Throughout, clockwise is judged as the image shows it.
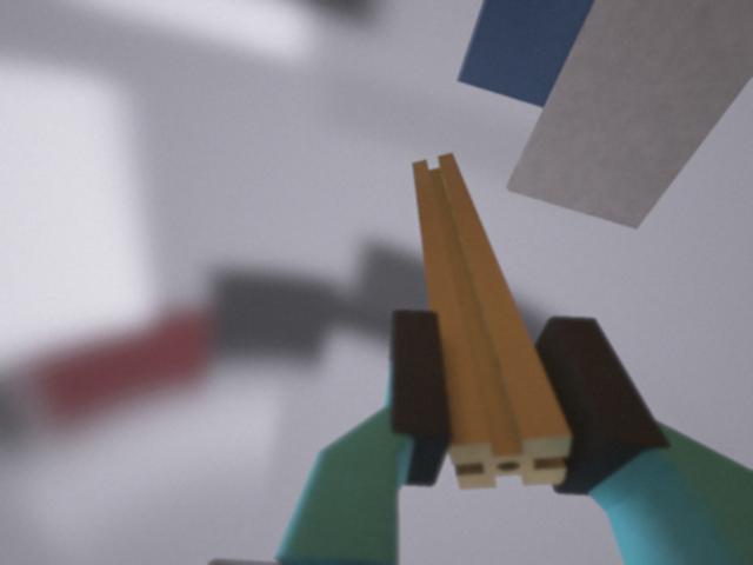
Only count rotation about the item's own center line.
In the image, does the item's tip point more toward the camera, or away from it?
away
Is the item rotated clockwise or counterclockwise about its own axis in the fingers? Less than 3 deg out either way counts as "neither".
counterclockwise
